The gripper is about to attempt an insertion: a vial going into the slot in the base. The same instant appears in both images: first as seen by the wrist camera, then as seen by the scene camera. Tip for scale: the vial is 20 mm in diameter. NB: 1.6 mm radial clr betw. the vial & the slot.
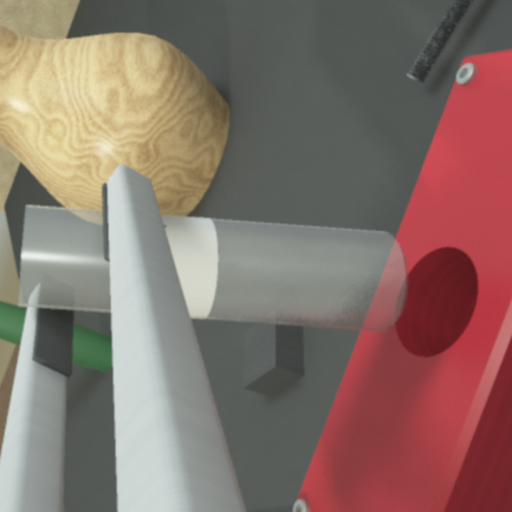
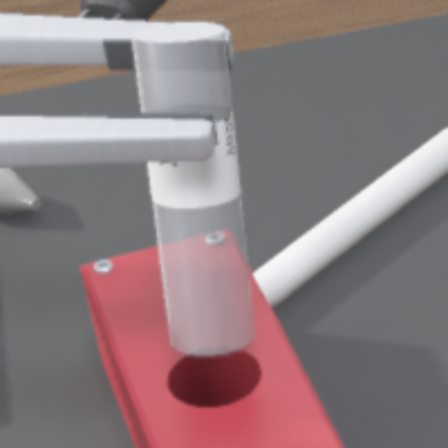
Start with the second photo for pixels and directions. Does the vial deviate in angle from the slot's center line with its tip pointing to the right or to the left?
Left
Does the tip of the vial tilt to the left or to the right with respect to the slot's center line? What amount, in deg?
Left, 3°
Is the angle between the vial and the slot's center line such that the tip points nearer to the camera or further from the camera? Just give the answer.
Nearer
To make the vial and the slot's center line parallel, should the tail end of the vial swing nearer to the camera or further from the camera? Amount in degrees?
Nearer, 16°
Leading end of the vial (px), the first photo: (385, 281)
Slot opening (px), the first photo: (433, 301)
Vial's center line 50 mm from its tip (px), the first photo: (137, 263)
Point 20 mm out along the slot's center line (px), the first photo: (346, 269)
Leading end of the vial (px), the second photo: (213, 342)
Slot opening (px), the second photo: (214, 376)
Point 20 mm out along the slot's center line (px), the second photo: (202, 311)
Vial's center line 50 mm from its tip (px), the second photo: (190, 136)
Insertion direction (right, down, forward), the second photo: [0.03, 0.70, 0.71]
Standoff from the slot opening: 10.6 mm
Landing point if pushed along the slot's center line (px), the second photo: (219, 376)
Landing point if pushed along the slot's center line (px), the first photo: (431, 298)
